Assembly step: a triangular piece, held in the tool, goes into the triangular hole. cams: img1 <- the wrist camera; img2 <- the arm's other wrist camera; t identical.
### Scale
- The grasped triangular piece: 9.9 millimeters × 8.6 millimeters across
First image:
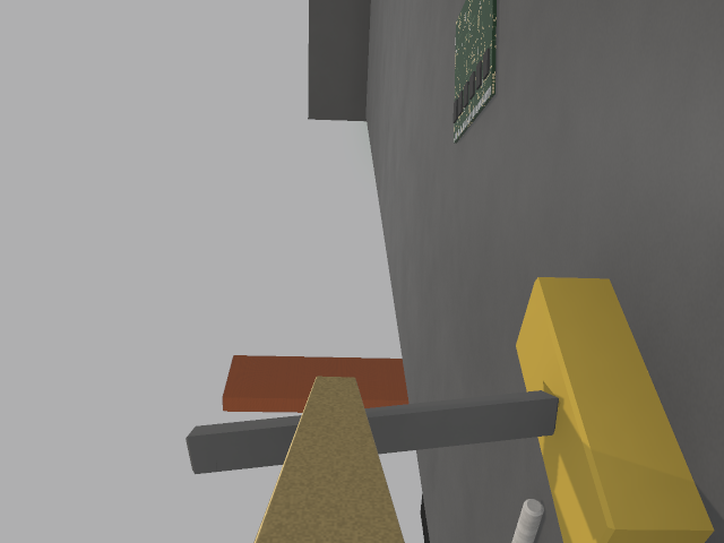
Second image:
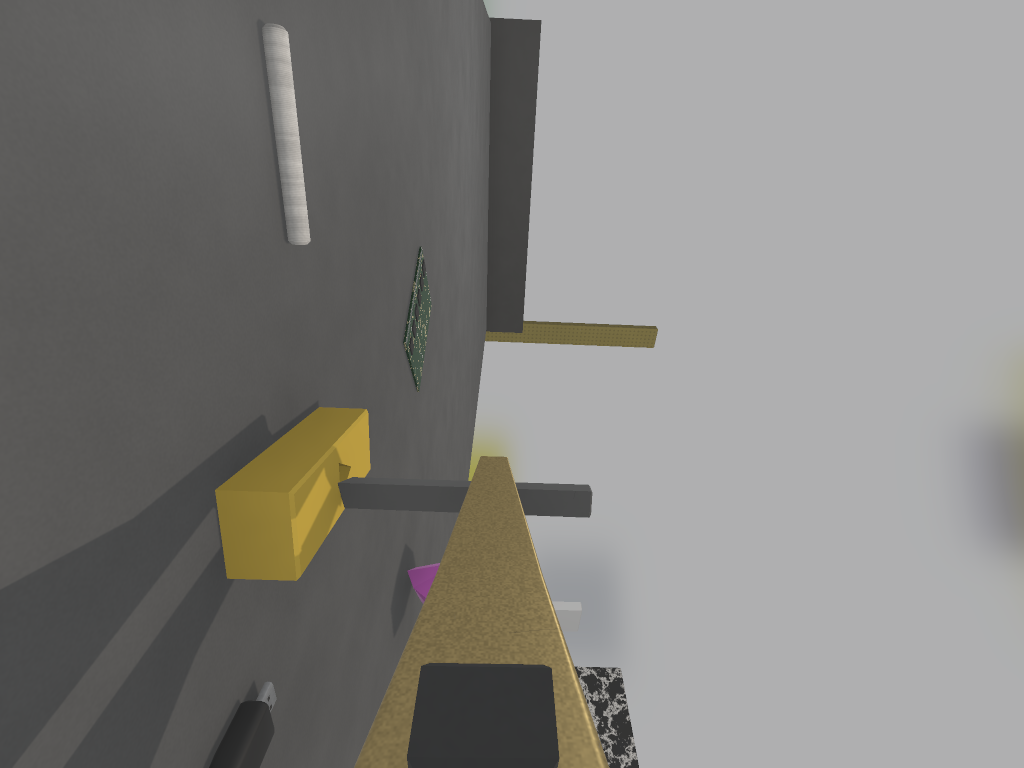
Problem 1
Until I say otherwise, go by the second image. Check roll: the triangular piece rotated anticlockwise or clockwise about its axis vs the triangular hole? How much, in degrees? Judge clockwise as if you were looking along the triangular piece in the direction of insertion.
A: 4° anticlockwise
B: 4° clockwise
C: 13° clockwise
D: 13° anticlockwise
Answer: D
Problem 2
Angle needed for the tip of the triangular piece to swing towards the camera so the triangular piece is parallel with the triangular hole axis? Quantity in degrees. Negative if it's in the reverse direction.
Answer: 7
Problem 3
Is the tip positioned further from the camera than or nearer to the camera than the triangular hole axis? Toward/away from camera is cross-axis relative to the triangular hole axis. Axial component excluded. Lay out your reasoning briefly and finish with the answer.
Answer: The second image: tip at (343, 489), triangular hole at (343, 476)
The first image: tip at (552, 407), triangular hole at (550, 406)
Let g be the gap along the axis, d the offset away from the second image's camera, and s the offset downward in the second image
s ≈ 3.8 mm
In the second image it looks 0.4 mm out along the axis: 0.95 g + 0.31 d = 0.4
In the first image it looks 0.1 mm across the axis (down is positive): -0.99 d - 0.16 s = 0.1
Solving: g = 0.7 mm, d = -0.7 mm
Answer: nearer
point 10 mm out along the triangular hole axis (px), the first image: (503, 405)
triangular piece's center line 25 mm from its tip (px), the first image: (434, 419)
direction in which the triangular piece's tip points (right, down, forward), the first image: [0.99, -0.09, 0.08]
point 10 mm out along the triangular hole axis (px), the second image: (376, 477)
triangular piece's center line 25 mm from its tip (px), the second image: (424, 492)
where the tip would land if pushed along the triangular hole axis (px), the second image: (341, 489)
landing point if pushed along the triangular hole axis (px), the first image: (556, 407)
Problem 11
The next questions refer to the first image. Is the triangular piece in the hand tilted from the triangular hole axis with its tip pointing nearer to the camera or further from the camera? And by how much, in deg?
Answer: 1° further
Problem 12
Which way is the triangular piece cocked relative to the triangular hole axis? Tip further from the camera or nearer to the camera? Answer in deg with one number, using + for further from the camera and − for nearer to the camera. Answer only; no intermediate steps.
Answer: 1
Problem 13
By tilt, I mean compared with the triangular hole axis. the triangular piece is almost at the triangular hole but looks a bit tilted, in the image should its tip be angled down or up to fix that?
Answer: its tip should be angled down.
